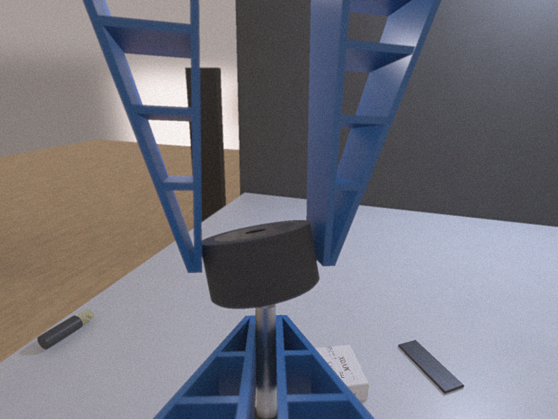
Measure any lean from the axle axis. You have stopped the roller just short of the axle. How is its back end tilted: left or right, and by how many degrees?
Left, 9.7°

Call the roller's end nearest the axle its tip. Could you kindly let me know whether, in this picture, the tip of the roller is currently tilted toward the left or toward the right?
The tip is tilted toward the right.

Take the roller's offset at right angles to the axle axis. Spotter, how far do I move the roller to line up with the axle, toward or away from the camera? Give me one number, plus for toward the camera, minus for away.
-2.1 mm

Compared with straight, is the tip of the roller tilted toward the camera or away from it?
The tip is tilted 4.2° away from the camera.
